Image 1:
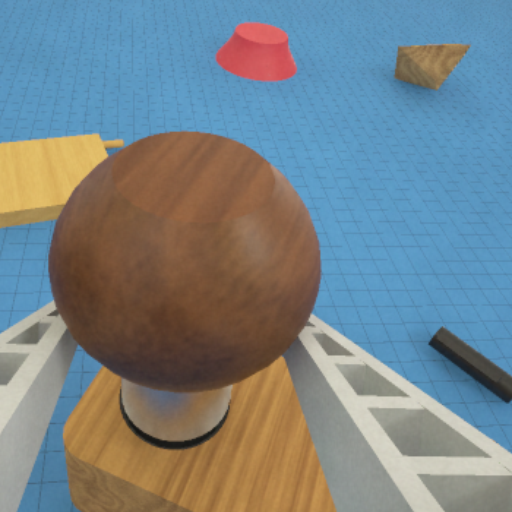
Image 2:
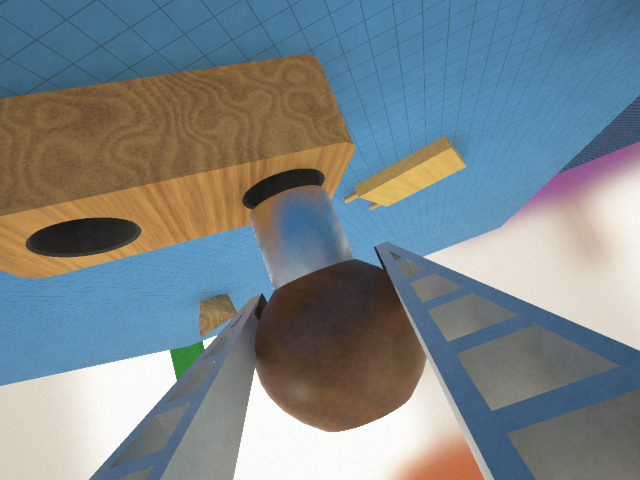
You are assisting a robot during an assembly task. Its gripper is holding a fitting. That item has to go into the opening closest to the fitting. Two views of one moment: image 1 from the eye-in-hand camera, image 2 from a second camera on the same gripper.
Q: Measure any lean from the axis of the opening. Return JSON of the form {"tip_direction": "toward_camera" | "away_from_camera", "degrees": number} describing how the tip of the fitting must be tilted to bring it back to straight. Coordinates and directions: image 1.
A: {"tip_direction": "away_from_camera", "degrees": 2}
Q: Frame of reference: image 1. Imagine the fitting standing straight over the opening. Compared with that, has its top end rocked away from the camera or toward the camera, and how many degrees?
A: Away from the camera, 2 degrees.
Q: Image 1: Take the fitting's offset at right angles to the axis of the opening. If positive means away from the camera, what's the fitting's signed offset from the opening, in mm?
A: -3 mm
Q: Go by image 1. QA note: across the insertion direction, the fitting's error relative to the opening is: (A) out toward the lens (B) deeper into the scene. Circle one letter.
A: A
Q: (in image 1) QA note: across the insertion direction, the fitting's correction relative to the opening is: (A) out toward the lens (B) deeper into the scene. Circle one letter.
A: B
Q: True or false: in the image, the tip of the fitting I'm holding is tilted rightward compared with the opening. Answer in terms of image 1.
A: True
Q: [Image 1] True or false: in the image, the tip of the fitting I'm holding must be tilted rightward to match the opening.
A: False
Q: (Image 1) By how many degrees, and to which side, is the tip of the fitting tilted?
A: 2° to the right
